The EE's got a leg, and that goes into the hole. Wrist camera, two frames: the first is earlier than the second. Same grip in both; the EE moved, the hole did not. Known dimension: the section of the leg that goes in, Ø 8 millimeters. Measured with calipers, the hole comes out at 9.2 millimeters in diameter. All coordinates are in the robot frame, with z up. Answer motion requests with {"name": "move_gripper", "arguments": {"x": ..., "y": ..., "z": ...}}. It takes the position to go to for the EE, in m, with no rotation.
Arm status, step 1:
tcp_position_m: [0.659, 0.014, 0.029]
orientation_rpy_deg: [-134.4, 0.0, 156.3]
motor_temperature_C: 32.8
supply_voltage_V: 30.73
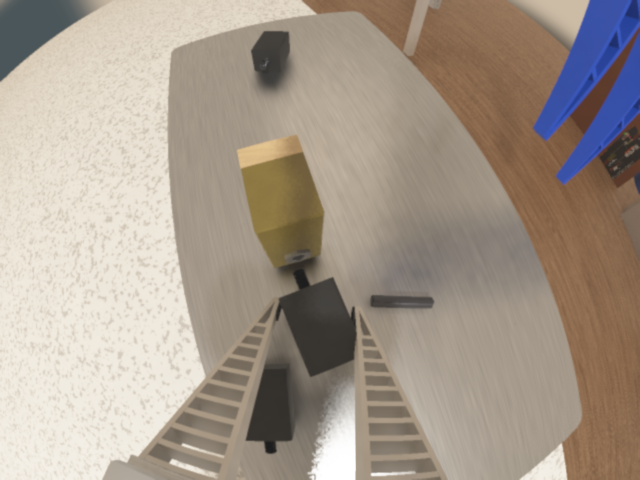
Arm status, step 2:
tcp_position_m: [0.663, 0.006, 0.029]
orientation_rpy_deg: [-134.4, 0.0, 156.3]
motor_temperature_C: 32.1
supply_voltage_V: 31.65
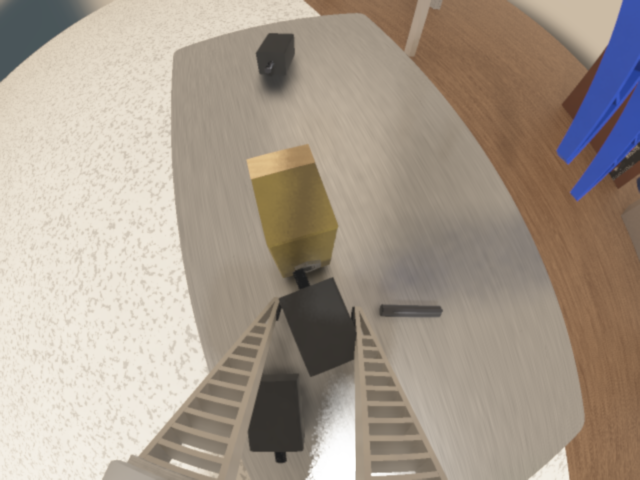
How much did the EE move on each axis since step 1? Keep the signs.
[0.004, -0.008, 0.000]

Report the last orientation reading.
[-134.4, 0.0, 156.3]

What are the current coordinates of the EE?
[0.663, 0.006, 0.029]
